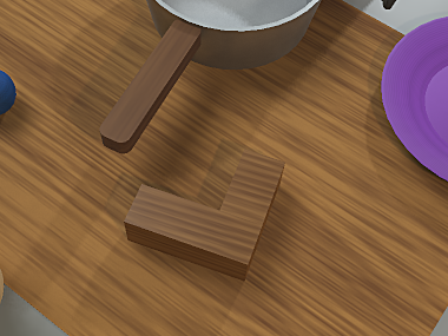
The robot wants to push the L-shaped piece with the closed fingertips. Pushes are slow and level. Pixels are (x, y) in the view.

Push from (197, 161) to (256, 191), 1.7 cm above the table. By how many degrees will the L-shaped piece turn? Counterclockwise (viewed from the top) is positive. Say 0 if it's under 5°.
-25

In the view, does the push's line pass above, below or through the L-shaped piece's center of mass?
Above it

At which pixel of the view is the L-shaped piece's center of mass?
(215, 218)
